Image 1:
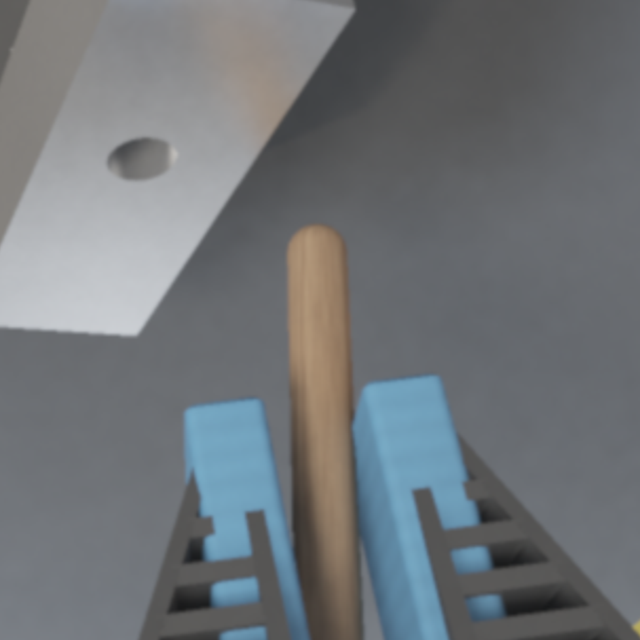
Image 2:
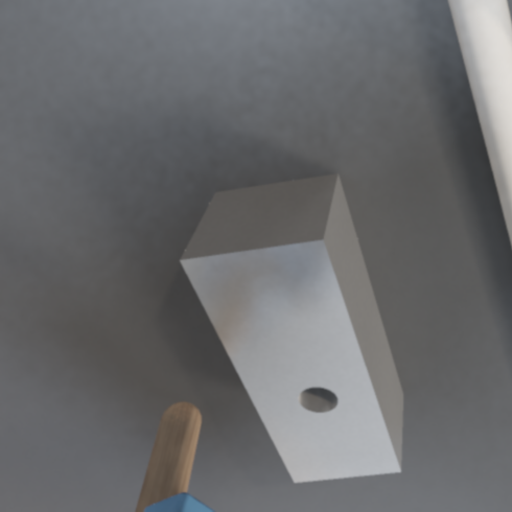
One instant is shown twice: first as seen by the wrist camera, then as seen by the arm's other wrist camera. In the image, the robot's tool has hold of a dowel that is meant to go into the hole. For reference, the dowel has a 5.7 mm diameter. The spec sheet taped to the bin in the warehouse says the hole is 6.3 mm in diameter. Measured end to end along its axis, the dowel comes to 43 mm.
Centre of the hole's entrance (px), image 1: (141, 159)
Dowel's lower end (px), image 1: (316, 229)
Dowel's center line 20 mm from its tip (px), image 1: (322, 414)
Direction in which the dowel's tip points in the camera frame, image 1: [0.04, -0.88, 0.48]
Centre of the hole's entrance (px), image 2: (318, 400)
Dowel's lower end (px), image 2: (184, 407)
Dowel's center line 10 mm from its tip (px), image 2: (171, 462)
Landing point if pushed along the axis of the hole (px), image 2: (189, 395)
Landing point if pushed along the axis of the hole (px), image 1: (312, 210)

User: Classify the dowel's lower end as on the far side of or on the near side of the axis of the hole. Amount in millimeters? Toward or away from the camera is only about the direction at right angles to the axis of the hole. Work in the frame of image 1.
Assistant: 13.7 mm to the far side

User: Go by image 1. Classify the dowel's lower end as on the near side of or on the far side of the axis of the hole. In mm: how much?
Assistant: 13.7 mm to the far side

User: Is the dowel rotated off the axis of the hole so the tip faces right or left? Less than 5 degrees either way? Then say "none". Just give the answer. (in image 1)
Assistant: Right

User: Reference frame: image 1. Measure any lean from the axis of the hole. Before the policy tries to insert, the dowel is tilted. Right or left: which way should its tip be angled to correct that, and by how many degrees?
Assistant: Left, 10 degrees

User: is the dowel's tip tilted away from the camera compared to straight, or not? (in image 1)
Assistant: yes

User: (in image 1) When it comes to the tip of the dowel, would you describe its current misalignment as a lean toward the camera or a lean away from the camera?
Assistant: Away

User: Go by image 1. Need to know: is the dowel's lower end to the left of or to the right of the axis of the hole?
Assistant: Right

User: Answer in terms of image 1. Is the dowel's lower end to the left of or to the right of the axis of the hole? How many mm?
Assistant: 14.7 mm right
